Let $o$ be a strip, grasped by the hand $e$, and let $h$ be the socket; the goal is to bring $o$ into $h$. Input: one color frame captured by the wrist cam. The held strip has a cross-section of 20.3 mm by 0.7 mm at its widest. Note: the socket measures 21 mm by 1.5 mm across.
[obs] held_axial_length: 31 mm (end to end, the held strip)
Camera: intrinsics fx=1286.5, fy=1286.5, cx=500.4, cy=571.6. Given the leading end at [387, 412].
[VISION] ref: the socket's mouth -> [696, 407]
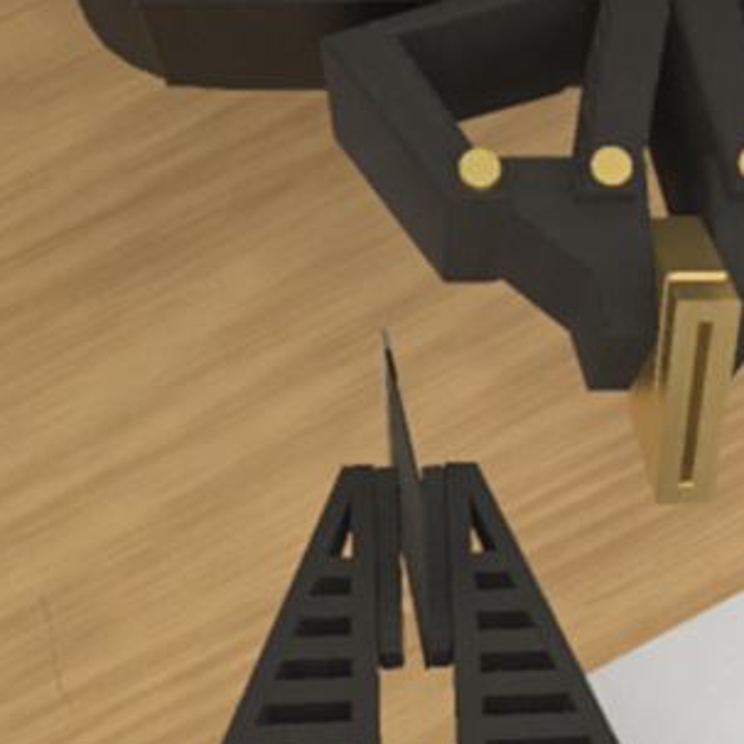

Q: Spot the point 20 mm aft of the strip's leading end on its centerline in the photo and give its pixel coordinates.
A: [410, 520]

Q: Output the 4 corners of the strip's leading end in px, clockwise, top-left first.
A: [380, 331], [386, 330], [393, 486], [387, 486]

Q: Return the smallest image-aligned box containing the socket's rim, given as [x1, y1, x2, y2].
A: [680, 323, 713, 484]

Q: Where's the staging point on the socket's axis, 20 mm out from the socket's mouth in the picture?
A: [734, 510]

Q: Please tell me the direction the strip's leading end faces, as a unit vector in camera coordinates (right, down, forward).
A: [-0.18, -0.62, 0.76]

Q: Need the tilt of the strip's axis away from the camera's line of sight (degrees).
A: 32

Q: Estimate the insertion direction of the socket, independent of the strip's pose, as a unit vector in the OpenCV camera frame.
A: [-0.08, -0.62, 0.78]

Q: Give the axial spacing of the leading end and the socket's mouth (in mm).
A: 2

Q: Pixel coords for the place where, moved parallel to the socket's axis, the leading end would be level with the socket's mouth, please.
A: [387, 403]

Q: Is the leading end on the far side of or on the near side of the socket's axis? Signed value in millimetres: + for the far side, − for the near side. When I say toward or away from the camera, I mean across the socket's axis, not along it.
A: -9

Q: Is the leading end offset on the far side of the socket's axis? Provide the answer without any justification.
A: No

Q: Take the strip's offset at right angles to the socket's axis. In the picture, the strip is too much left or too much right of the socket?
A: Too much left

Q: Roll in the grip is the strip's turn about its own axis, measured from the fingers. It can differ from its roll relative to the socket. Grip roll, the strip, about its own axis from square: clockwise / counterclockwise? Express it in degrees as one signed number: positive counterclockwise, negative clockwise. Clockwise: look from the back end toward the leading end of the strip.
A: 0

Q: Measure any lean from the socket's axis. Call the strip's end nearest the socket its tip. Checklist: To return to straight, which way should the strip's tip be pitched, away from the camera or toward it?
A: The tip should be pitched 2° away from the camera.

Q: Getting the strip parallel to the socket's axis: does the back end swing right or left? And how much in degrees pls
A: 6° left

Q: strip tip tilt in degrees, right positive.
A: -6
